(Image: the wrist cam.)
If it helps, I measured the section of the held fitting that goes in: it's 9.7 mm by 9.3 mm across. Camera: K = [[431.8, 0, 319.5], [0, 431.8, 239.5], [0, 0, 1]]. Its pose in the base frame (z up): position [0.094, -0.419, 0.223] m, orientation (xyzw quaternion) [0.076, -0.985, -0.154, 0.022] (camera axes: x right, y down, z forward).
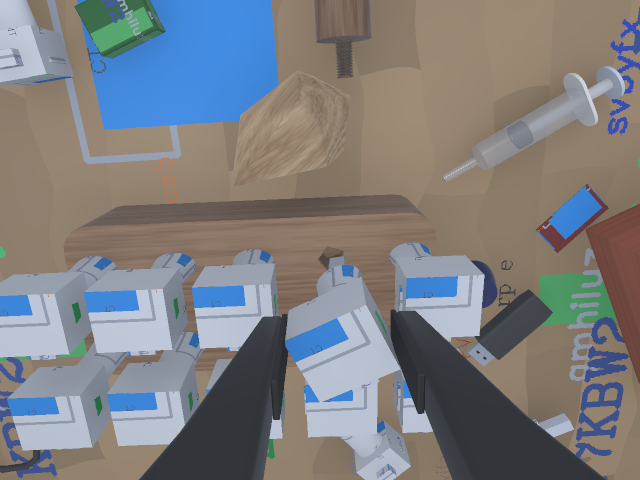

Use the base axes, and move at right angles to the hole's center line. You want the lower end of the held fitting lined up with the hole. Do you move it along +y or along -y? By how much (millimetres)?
0.4 mm +y
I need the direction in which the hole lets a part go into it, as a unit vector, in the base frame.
[0.00, 0.00, -1.00]
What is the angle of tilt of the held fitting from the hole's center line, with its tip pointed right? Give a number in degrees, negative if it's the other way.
3
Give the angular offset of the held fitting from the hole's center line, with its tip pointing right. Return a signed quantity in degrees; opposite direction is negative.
3
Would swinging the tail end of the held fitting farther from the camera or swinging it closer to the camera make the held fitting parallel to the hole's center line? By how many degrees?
0 degrees
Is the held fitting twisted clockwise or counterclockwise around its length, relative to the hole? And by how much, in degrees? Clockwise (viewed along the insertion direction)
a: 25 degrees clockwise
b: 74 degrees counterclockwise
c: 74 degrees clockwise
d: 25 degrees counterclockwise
d
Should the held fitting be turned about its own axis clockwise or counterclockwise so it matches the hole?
clockwise
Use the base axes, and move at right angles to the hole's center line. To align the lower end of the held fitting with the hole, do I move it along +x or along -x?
+x
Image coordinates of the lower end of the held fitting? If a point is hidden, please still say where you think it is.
(338, 265)
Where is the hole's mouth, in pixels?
(332, 259)
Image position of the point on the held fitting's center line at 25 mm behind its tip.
(339, 289)
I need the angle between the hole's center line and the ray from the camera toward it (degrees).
21
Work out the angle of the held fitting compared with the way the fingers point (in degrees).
5
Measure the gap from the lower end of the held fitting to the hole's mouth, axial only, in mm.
7.9
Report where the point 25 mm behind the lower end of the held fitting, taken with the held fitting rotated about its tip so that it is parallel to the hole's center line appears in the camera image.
(342, 289)
